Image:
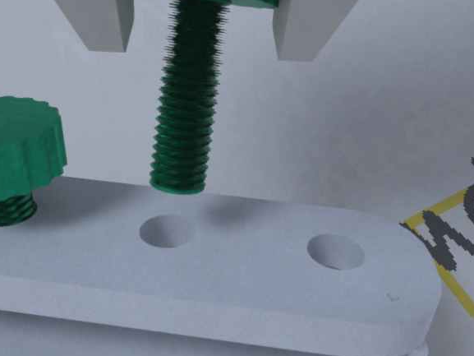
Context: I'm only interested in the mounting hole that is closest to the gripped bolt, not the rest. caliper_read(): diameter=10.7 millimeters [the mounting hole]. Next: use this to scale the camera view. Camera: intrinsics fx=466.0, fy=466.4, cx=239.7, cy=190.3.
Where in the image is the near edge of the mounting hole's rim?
[167, 247]

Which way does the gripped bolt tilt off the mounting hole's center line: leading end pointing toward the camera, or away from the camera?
Toward

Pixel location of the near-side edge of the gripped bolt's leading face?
[178, 195]

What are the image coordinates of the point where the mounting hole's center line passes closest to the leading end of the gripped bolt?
[166, 180]

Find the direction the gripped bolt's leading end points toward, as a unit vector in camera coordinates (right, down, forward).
[-0.16, 0.94, 0.30]

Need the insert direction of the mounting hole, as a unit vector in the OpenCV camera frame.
[-0.06, 0.86, 0.51]

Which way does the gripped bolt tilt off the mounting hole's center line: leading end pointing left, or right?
Left

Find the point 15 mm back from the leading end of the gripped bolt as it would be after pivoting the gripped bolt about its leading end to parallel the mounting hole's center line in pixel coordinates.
[176, 103]

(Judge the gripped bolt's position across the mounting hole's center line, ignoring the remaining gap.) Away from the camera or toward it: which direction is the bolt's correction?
Away from the camera.

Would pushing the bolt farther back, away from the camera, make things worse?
No

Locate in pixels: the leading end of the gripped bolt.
[176, 185]

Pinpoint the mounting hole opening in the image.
[167, 230]

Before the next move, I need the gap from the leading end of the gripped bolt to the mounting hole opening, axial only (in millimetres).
10.9 mm

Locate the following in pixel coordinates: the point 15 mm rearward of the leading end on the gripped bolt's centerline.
[187, 99]

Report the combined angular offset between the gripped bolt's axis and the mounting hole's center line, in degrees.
14 deg
